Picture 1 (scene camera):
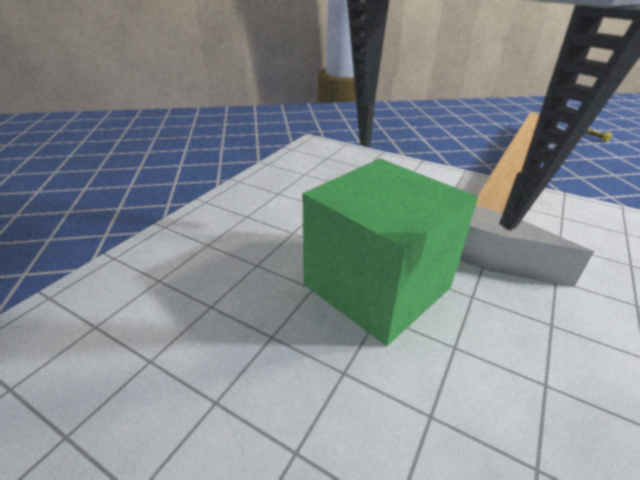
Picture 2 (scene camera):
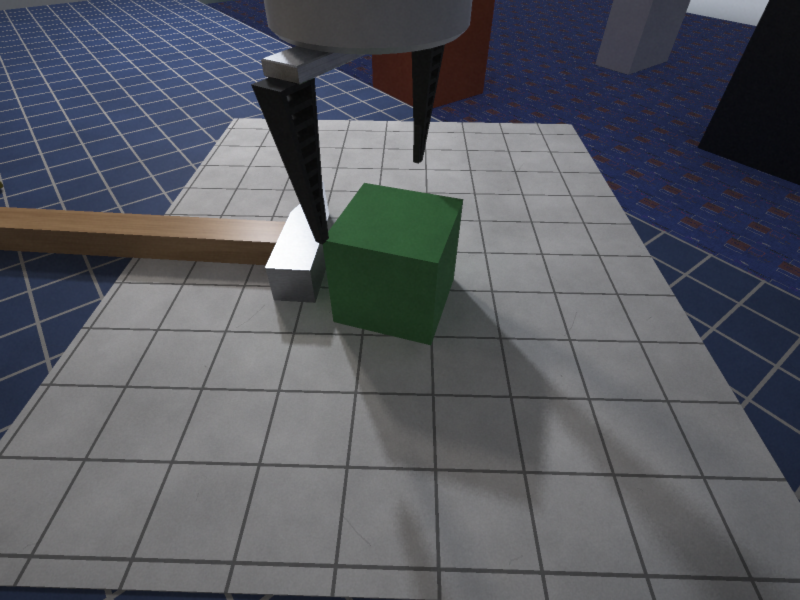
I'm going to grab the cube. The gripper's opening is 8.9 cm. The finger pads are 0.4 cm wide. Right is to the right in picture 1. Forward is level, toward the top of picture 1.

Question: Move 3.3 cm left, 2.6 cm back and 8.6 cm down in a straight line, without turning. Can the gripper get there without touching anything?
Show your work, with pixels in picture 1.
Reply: Path of the gripper's tip: (423, 178) to (347, 338)
Height above the table: 6.7 cm to -2.0 cm
After 7.6 cm, a finger hits the table at (416, 370).
Answer: No
